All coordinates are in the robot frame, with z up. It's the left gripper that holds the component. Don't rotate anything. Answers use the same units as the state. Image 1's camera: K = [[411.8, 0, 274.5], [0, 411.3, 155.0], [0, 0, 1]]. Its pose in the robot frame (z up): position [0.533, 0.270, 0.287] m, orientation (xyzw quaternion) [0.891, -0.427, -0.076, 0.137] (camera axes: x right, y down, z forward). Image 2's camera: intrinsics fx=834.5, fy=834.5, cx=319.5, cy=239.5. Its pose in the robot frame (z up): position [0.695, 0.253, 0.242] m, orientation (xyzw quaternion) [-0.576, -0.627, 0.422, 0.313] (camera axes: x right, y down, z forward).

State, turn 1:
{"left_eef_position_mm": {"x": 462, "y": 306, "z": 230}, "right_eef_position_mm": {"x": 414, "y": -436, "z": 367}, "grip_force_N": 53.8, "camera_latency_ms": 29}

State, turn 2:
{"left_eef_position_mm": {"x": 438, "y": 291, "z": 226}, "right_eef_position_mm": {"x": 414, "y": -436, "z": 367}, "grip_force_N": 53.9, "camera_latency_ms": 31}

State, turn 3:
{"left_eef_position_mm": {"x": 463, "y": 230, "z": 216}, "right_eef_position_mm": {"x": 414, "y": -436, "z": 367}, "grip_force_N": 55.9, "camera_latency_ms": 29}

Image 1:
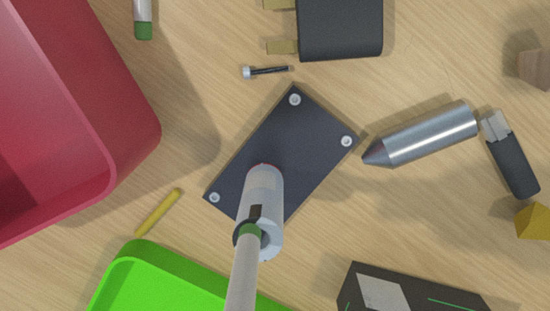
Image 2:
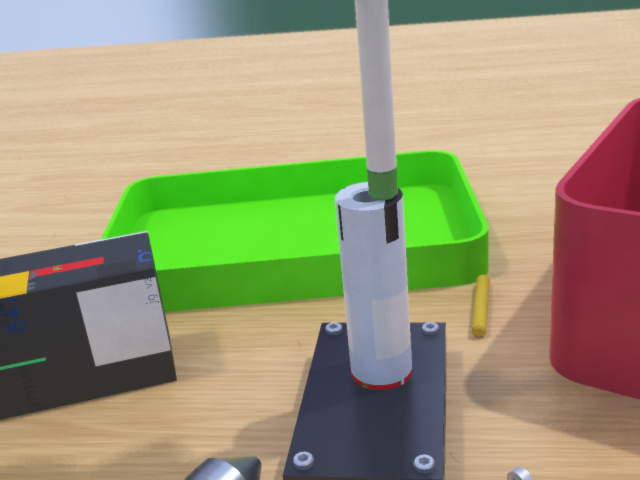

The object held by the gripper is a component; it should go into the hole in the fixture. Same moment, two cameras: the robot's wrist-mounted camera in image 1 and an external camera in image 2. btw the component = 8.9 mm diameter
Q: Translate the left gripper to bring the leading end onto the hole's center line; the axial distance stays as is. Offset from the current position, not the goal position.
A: {"x": -1, "y": -5, "z": 0}
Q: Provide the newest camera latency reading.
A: 29 ms
